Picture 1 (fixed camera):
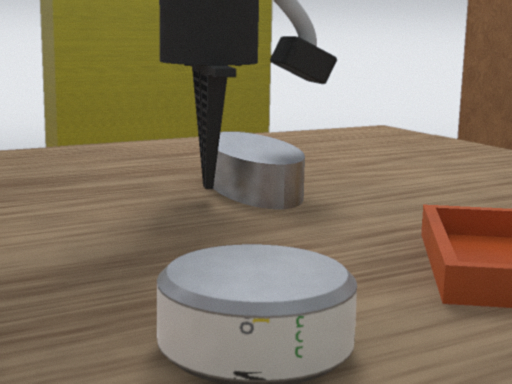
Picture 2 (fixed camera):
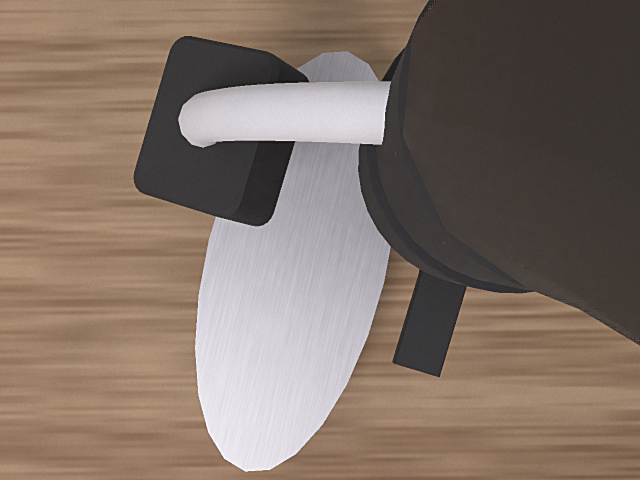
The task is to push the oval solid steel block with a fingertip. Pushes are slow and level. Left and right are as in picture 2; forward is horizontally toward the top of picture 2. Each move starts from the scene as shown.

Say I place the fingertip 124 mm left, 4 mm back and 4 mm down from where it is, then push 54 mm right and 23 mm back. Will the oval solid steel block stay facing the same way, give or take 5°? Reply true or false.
true

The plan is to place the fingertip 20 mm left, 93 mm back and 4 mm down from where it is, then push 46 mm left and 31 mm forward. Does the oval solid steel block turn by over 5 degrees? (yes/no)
yes

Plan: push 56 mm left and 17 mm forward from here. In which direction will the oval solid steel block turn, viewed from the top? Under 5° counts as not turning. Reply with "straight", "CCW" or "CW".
CCW

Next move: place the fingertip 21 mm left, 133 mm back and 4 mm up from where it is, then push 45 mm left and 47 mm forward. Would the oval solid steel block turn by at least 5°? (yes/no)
yes

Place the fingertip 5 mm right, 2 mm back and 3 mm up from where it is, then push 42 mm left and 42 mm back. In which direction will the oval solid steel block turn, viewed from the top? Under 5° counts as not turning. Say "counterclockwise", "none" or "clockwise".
clockwise

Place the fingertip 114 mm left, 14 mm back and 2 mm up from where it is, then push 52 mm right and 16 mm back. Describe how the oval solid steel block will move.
It slides along with almost no turn.

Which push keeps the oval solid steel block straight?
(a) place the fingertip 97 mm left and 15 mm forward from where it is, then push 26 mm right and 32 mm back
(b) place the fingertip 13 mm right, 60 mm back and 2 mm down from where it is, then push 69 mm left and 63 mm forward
(a)

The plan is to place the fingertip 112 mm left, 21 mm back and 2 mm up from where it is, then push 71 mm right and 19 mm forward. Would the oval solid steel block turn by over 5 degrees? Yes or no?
Yes

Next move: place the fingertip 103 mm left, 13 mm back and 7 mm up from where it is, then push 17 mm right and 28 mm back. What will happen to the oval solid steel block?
It slides, and turns counterclockwise by about 10° (seen from above).

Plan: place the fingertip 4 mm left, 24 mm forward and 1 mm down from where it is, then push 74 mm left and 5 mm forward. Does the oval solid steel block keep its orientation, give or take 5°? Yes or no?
No
